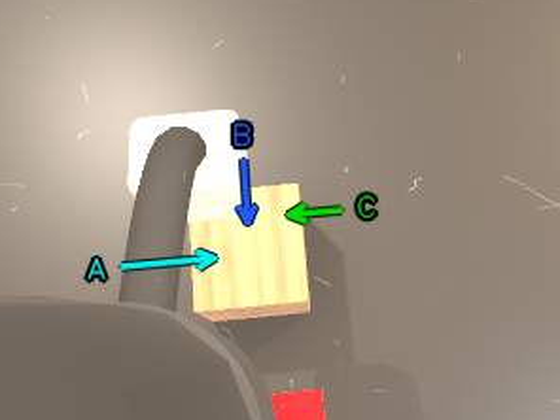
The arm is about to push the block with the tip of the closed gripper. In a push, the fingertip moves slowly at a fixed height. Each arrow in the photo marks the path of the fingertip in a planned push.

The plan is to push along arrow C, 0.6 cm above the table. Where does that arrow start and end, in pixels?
From [340, 210] to [289, 214]

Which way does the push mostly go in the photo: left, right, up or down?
left

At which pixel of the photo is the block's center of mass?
[252, 256]

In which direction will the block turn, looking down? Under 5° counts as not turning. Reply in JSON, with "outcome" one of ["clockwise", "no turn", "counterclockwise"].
{"outcome": "counterclockwise"}
